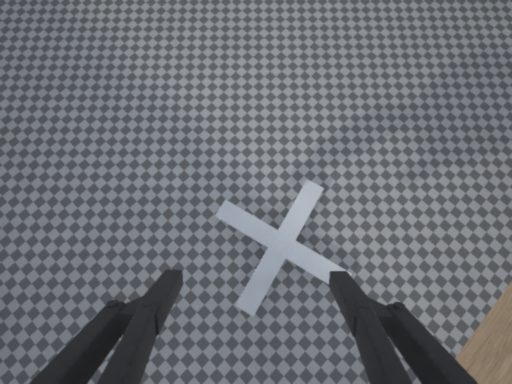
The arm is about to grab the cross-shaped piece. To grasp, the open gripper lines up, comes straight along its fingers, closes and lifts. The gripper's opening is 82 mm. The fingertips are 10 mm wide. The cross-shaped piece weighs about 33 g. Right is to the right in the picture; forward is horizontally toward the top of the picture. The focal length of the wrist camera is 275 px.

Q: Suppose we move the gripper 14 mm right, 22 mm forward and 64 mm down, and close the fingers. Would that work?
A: No

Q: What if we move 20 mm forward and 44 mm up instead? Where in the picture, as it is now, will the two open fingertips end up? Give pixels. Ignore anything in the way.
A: [159, 234] and [352, 235]

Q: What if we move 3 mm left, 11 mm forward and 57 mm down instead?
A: [199, 258] and [305, 259]

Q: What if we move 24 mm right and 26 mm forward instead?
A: [226, 231] and [366, 232]

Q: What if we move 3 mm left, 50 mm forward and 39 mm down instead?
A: [196, 203] and [306, 204]
